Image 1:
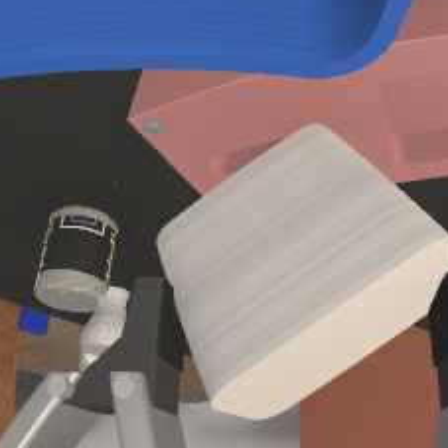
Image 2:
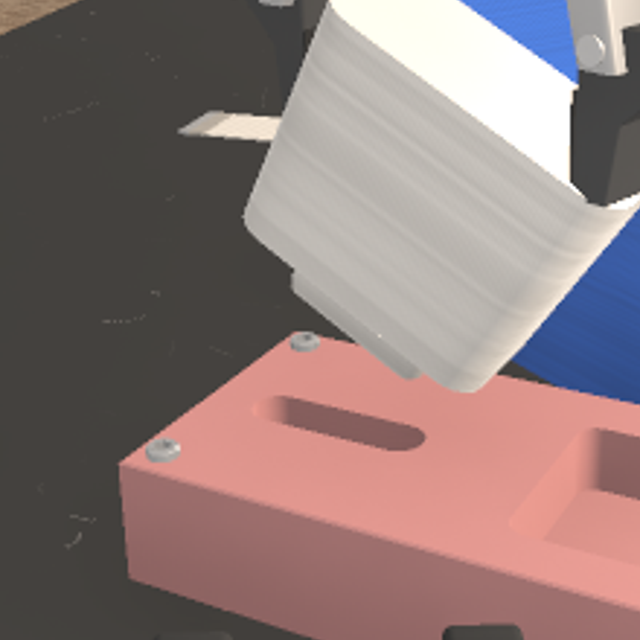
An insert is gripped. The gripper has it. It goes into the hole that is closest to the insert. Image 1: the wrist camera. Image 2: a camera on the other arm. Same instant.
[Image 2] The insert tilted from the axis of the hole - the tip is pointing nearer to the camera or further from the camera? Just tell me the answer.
further
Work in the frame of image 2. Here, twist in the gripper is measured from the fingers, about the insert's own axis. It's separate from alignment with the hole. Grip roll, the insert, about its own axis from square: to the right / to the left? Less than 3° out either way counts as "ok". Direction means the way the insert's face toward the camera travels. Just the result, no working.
right
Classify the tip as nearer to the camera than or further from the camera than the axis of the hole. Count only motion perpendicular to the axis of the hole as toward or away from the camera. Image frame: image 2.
further
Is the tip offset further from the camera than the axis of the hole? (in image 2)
yes
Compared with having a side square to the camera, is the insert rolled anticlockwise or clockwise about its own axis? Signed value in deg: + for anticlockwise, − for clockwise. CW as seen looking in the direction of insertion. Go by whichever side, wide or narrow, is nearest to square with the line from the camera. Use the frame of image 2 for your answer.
-13.0
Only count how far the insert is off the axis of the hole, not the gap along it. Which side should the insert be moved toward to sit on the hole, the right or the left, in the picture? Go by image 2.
left
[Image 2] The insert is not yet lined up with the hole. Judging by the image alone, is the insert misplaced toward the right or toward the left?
Toward the right
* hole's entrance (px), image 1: (256, 156)
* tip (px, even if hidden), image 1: (238, 179)
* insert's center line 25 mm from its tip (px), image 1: (278, 239)
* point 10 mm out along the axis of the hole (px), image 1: (254, 182)
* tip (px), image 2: (354, 329)
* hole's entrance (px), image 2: (336, 422)
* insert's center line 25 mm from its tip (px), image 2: (415, 226)
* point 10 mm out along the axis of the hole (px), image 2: (335, 372)
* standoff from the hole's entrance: 14.5 mm
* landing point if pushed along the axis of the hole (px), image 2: (355, 400)
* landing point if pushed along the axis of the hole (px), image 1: (241, 139)
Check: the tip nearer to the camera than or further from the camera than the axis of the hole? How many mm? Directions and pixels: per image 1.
7.4 mm nearer
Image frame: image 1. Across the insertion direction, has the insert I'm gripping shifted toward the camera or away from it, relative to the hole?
It has shifted toward the camera.
